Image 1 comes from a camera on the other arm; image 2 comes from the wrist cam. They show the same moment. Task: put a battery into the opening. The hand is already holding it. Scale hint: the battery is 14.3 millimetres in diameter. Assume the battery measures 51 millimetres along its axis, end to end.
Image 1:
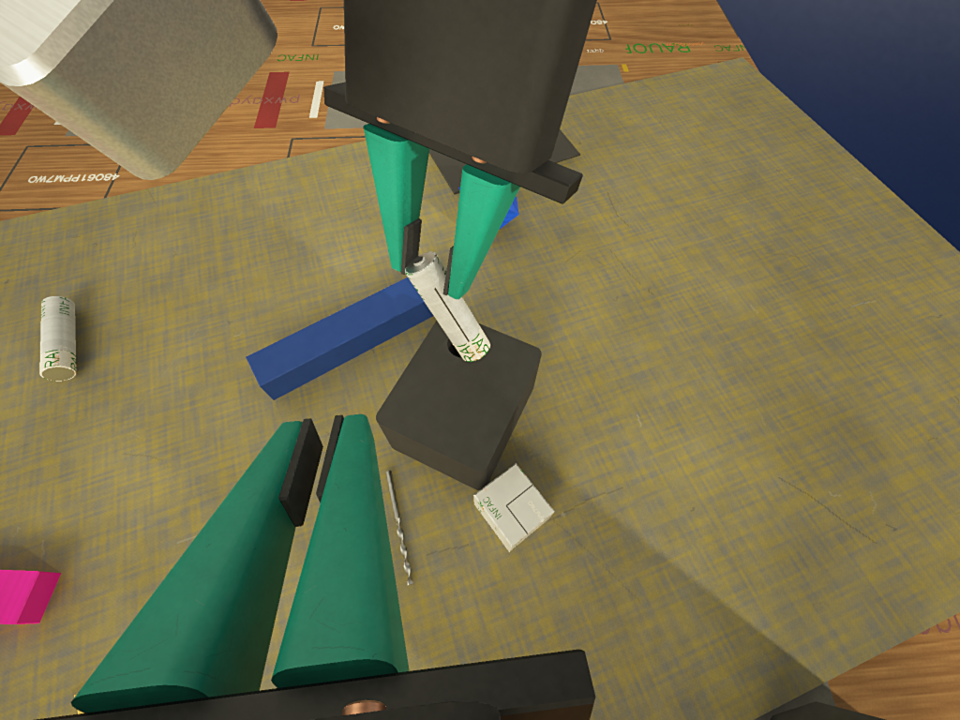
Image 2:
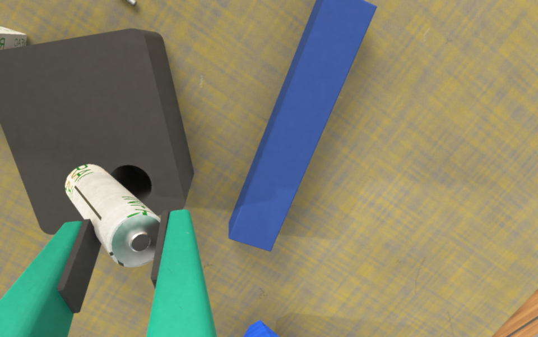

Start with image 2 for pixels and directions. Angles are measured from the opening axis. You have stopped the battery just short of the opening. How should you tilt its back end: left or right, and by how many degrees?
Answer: Left, 31.8°

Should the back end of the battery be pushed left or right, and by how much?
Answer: Left, 31.8°

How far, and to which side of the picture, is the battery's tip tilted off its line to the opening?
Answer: 31.8° to the left

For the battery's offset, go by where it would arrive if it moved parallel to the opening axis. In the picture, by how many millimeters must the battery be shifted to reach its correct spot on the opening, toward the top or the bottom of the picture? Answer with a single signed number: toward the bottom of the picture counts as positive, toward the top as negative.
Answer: +4 mm

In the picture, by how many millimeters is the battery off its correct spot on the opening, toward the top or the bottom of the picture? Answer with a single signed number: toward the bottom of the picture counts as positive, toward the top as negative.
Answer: -4 mm

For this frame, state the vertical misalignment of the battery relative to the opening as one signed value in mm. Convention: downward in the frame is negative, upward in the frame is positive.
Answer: +4 mm

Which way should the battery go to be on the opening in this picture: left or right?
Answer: right

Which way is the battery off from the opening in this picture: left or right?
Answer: left
